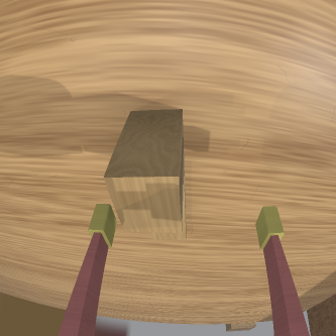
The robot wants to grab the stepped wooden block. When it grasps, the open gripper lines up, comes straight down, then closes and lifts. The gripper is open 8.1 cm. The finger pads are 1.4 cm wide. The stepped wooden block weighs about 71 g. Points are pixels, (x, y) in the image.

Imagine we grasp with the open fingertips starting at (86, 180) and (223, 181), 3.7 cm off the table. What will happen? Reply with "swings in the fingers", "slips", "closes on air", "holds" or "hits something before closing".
holds
